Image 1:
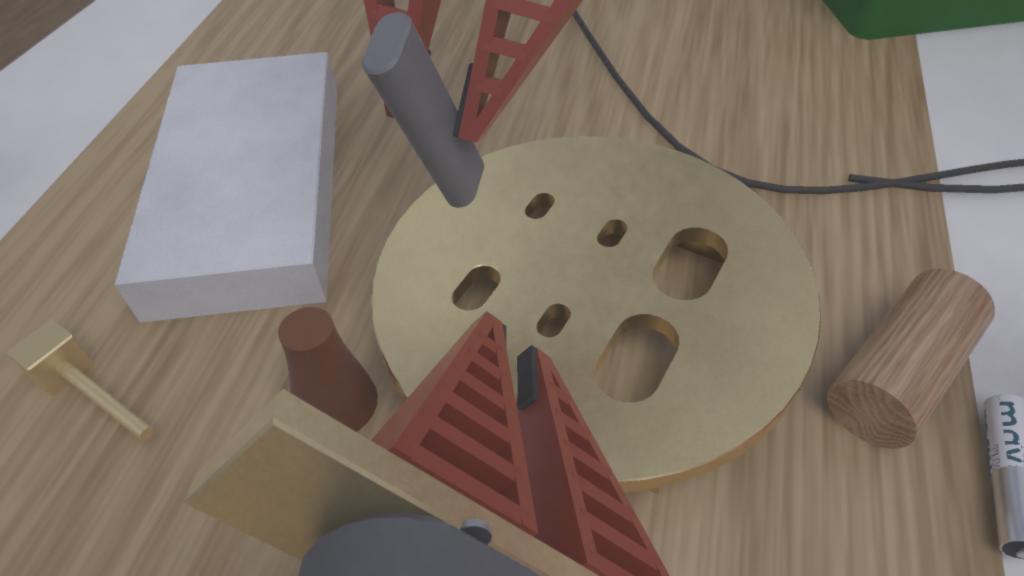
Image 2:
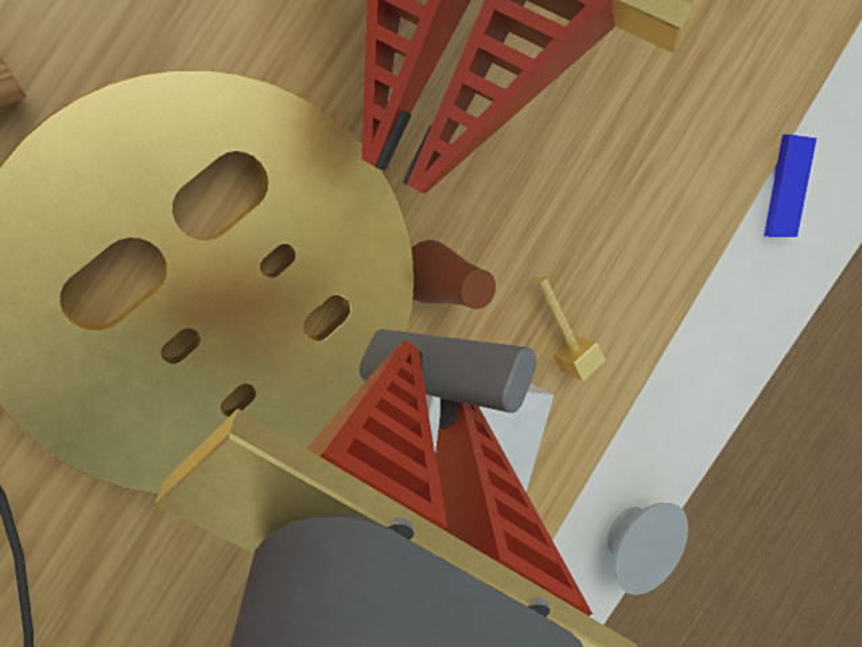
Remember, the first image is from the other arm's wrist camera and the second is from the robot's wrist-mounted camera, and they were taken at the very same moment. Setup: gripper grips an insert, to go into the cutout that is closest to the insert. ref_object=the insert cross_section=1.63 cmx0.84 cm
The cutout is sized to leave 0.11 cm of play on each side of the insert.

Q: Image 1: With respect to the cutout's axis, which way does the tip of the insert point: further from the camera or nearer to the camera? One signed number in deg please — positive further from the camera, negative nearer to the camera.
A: 12

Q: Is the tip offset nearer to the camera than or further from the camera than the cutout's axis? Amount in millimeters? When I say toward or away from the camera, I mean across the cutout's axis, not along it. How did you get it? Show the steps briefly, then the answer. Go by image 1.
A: Image 1: tip at (466, 182), cutout at (476, 286)
Image 2: tip at (374, 355), cutout at (327, 318)
Let g be the gap along the axis, d the offset away from image 1's camera, and s the offset to the right in image 1
s ≈ 0.2 mm
In image 1 it looks 27.5 mm out along the axis: 0.64 g + 0.76 d = 27.5
In image 2 it looks 1.3 mm across the axis (down is positive): 0.92 d + 0.38 s = 1.3
Solving: g = 41.4 mm, d = 1.3 mm
Answer: 1.3 mm further

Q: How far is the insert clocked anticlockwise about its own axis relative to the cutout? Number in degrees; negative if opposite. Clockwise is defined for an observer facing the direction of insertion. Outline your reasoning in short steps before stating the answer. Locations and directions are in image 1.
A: Across its tip, its midline runs from (453, 181) to (478, 183)
Matched to the cutout, that would run from (455, 179) to (477, 186)
So it's rolled about 14° anticlockwise
Answer: 14

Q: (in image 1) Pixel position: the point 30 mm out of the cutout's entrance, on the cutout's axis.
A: (469, 216)

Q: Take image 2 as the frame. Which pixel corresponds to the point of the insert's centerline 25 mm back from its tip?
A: (437, 365)

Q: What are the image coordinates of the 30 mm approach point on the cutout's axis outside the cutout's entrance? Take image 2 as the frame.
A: (361, 340)

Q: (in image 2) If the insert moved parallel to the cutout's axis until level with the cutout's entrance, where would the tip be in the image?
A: (326, 321)

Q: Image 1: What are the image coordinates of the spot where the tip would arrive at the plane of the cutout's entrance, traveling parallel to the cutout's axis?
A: (476, 283)

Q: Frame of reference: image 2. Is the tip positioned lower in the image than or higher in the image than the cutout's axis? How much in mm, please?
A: 1.2 mm lower

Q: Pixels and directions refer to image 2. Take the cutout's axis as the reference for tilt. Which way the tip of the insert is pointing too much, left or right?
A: It points too much to the left.
